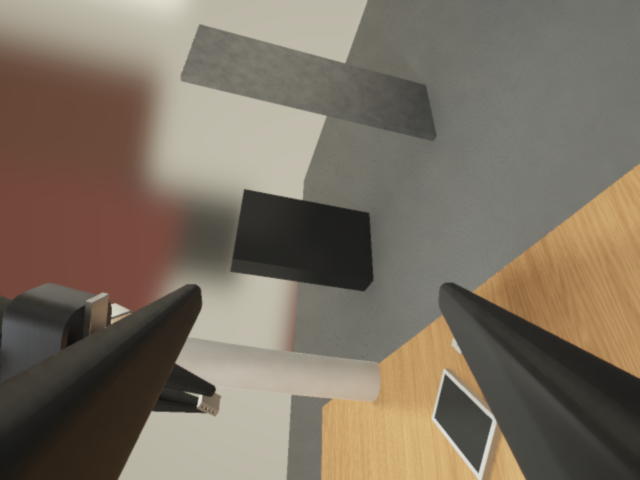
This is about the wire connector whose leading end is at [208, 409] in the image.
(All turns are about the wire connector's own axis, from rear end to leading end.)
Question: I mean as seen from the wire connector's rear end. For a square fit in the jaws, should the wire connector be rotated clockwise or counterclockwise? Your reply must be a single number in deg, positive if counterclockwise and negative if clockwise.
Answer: -24
